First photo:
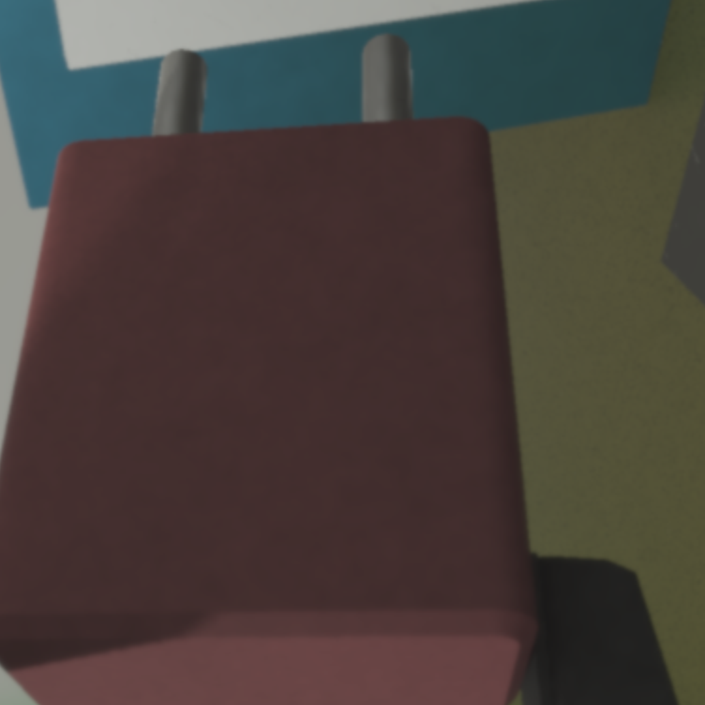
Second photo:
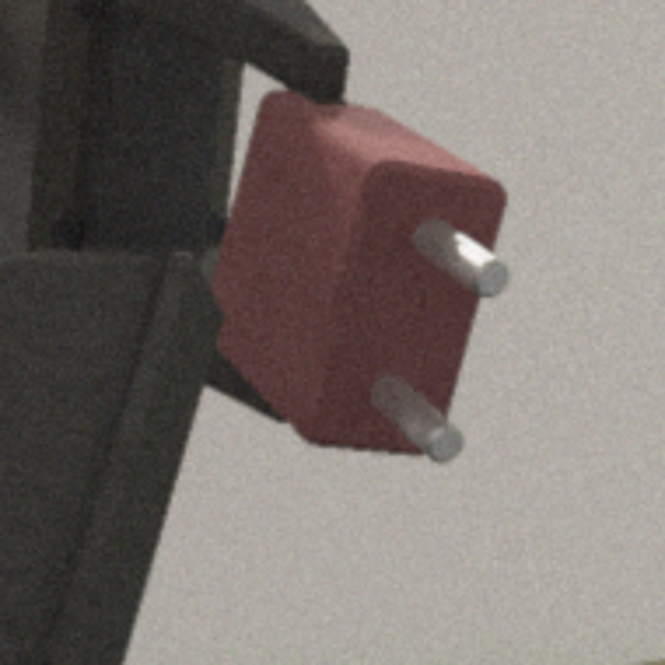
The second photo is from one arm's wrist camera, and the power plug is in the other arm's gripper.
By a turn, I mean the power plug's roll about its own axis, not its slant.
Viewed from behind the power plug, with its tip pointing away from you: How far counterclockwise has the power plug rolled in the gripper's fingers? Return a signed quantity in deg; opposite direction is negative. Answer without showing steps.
8.4
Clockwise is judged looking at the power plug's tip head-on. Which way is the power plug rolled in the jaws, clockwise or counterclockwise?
Clockwise
